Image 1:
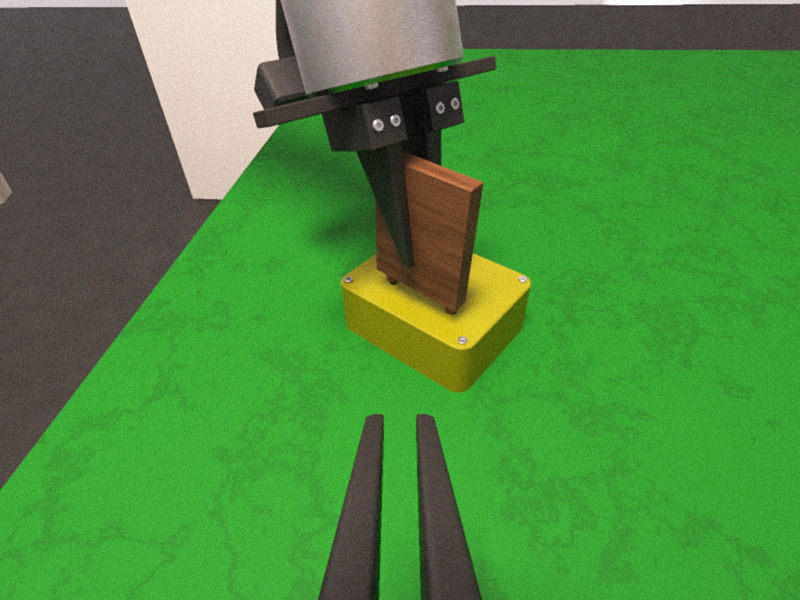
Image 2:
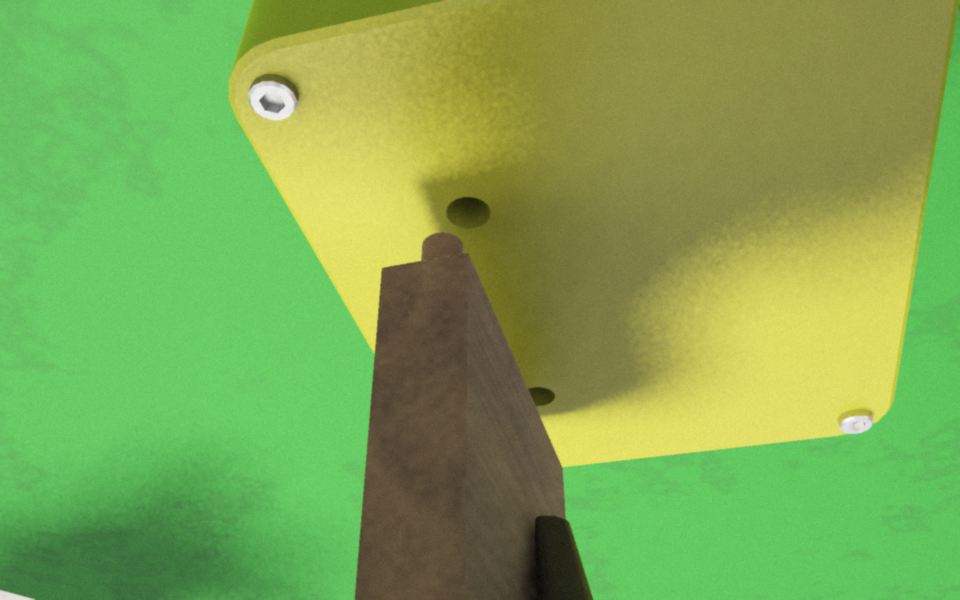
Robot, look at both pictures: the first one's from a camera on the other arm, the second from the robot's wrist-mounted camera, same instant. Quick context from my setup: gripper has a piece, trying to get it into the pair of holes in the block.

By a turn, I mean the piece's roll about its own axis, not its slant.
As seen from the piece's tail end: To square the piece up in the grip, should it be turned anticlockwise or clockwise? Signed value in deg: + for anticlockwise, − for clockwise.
-15
